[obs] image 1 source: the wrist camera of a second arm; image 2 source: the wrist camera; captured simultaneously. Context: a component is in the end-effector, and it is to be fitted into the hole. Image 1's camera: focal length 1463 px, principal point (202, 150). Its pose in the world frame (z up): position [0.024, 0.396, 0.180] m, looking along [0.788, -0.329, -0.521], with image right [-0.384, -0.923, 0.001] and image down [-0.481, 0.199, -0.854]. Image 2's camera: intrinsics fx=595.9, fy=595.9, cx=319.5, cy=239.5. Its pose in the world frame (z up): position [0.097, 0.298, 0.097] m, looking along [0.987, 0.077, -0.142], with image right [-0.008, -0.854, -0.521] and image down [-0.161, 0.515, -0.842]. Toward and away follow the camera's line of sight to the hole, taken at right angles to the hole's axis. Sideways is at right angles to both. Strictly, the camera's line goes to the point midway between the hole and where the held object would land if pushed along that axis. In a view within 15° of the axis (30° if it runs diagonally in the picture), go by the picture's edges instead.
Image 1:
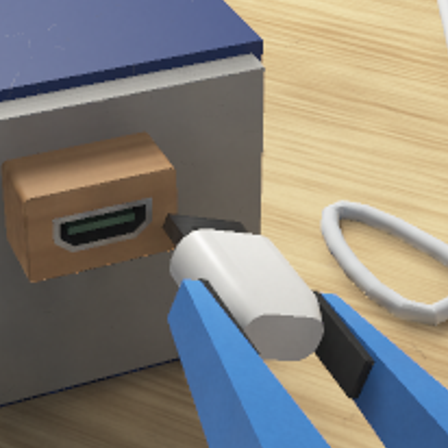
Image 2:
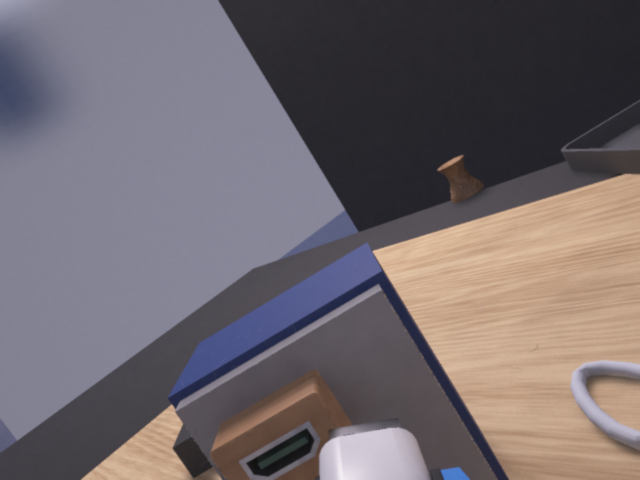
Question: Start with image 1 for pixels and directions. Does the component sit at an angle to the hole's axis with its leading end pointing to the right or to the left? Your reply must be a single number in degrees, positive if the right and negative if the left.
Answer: -1

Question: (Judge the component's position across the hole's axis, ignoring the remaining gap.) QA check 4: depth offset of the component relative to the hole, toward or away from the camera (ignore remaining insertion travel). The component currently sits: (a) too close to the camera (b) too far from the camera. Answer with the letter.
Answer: b

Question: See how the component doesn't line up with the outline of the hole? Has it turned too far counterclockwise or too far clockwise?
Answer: clockwise

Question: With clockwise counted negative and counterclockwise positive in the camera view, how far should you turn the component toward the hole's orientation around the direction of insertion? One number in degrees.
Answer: +22°
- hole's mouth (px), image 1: (103, 226)
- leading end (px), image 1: (199, 228)
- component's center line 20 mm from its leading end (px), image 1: (250, 296)
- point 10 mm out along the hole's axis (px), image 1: (124, 260)
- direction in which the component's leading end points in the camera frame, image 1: [-0.39, -0.48, 0.79]
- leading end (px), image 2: (364, 433)
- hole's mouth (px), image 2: (282, 455)
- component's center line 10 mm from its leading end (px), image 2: (369, 459)
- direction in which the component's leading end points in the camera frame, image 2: [-0.02, -0.16, 0.99]
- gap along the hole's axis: 0 mm
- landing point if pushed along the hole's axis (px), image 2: (364, 433)
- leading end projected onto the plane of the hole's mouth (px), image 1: (198, 227)

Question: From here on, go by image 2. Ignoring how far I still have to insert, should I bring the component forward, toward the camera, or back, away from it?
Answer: I should bring it back.
